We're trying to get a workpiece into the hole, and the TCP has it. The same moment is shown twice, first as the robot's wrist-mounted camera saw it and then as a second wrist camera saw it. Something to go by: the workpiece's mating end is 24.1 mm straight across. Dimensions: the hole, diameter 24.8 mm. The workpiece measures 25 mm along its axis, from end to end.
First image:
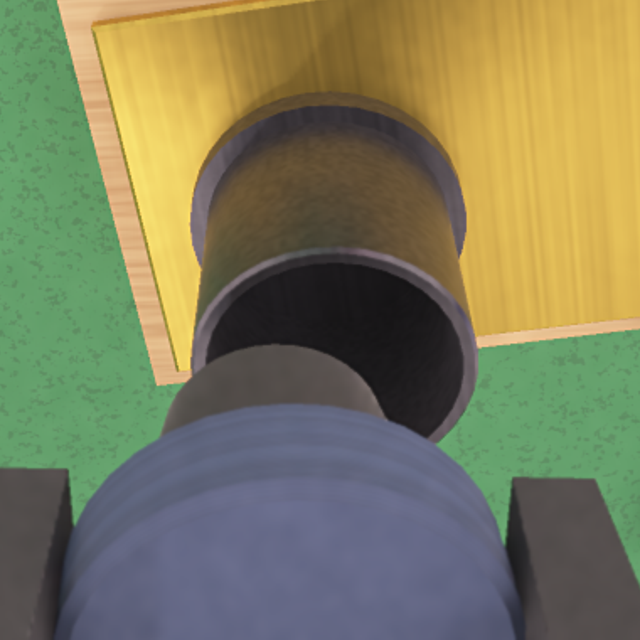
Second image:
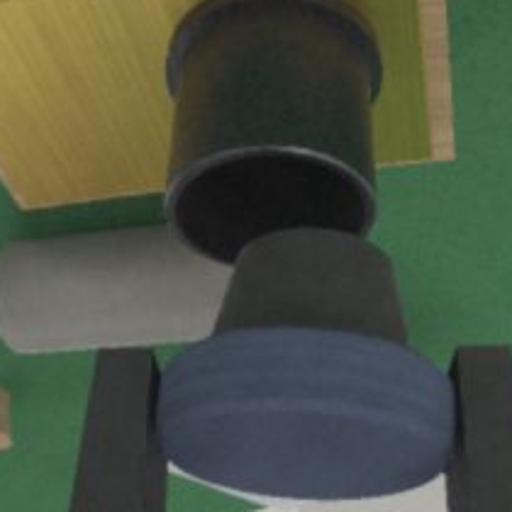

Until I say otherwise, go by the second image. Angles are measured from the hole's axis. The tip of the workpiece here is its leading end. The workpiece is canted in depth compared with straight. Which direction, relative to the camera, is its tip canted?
Toward the camera
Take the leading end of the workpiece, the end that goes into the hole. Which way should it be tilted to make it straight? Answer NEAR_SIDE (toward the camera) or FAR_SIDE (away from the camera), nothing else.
FAR_SIDE
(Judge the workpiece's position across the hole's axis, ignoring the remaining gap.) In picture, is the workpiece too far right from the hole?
Yes
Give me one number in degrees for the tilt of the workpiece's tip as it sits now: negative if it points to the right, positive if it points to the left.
-4°
